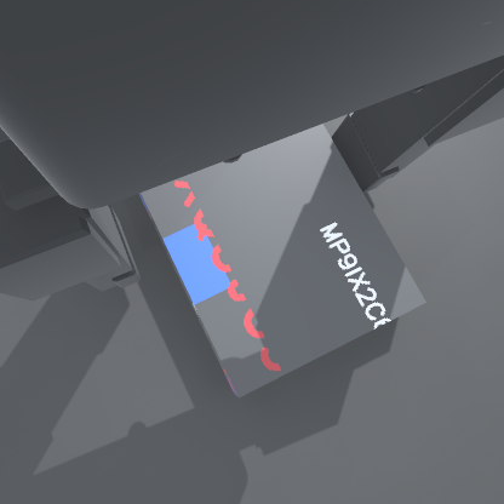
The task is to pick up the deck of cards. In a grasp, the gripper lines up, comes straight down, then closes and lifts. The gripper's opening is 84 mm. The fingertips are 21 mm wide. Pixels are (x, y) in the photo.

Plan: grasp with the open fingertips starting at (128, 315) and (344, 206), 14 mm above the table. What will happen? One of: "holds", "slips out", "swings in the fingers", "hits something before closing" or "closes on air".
hits something before closing
